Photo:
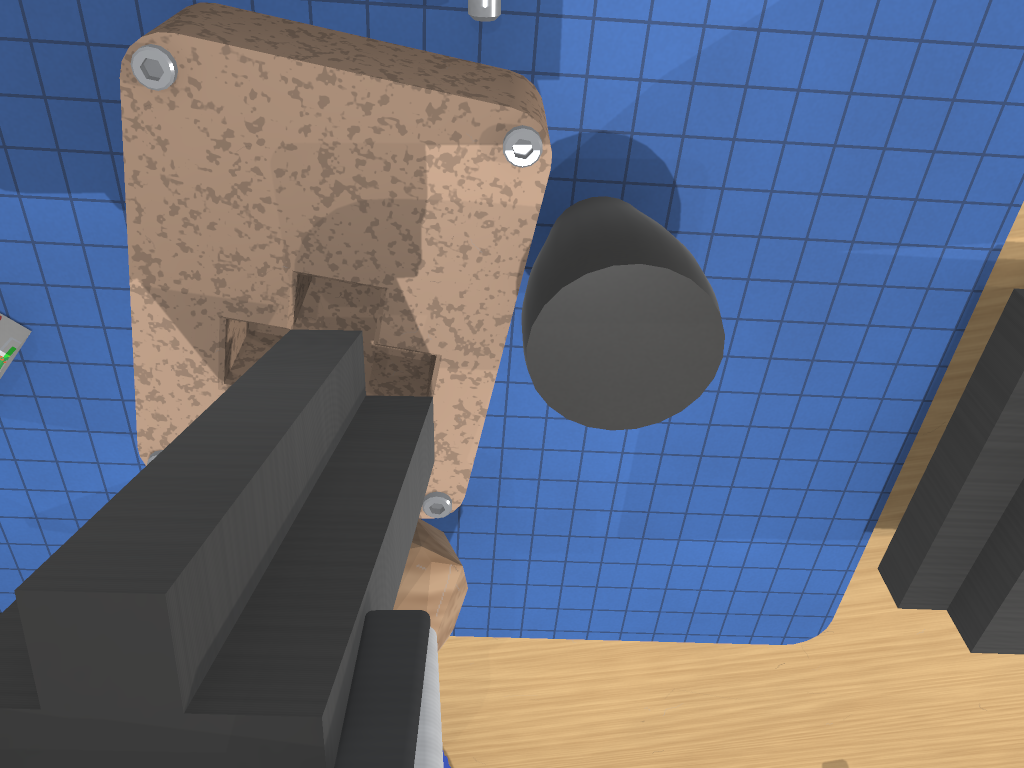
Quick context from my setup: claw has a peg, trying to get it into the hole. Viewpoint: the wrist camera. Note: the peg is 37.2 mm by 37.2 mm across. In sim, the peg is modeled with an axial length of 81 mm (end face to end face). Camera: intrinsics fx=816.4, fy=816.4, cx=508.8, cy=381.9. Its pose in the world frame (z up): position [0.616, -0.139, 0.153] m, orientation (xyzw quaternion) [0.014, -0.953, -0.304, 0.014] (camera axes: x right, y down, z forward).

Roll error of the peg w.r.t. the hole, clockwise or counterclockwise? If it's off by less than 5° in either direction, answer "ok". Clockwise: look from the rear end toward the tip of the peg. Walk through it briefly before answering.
Across its tip, its midline runs from [233, 425] to [433, 429]
Matched to the hole, that would run from [233, 405] to [432, 449]
So it's rolled about 12° counterclockwise
Answer: Counterclockwise
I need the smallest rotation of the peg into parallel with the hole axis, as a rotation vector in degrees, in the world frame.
[-16, -3, 0]
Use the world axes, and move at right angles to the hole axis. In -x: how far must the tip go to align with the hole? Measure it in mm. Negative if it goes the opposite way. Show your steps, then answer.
Move right ≈ -3.5 mm, along [-0.96, 0.29, 0.00]
Move away from the camera ≈ -3.1 mm, along [0.29, 0.96, 0.00]
x: -3.5 × -0.96 + -3.1 × 0.29 = 2.5 mm
Answer: -2.5
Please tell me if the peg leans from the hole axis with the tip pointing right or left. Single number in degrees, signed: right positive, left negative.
+8
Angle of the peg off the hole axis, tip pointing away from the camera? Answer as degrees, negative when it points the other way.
+14
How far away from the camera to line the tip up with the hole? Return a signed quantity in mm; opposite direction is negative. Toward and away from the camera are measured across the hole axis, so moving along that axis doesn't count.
-3.1
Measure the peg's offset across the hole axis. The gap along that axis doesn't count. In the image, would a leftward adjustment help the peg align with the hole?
Yes
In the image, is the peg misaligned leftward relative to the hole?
No
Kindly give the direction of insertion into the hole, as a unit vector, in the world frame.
[0.00, 0.00, -1.00]
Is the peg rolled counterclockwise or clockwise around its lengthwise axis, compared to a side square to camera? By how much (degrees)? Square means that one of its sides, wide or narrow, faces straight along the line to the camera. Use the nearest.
Counterclockwise, 32°
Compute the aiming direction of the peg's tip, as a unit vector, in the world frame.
[-0.06, 0.28, -0.96]
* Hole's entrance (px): [328, 372]
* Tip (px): [333, 427]
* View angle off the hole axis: 36°
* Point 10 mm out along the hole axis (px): [319, 403]
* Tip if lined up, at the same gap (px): [318, 409]
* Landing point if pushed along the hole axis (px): [342, 389]
